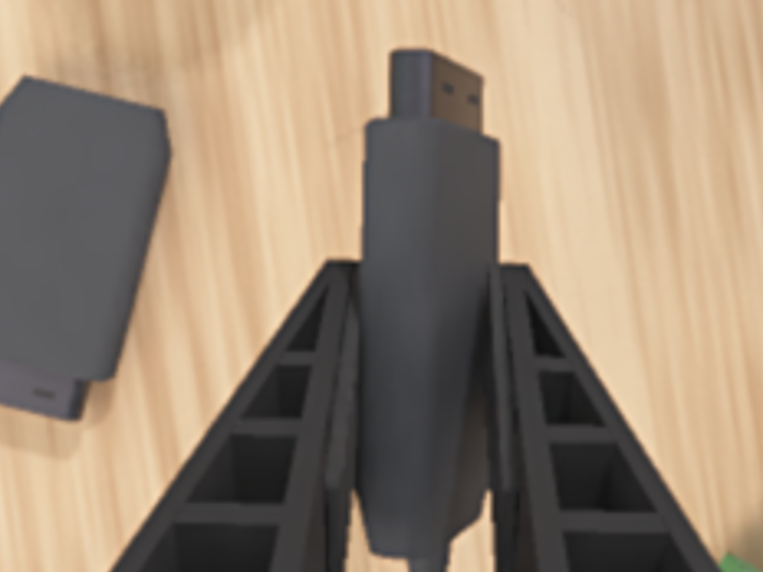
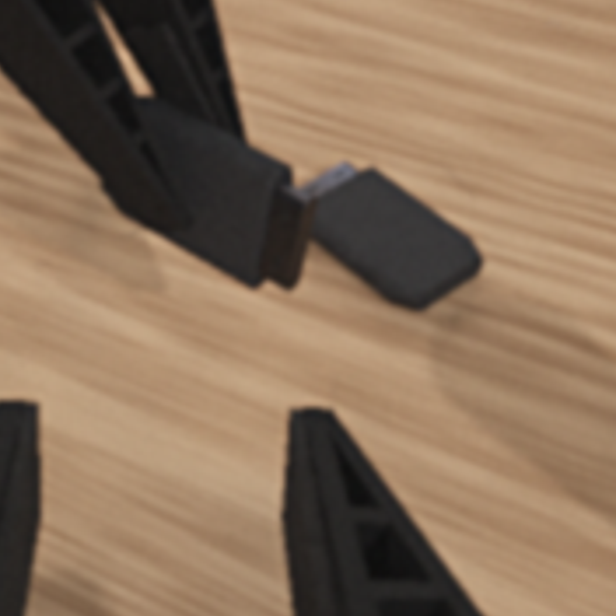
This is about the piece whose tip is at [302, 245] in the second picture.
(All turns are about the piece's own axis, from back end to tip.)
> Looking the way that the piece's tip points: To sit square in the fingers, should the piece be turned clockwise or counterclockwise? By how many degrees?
clockwise, 19°
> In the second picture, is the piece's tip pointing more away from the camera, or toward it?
toward
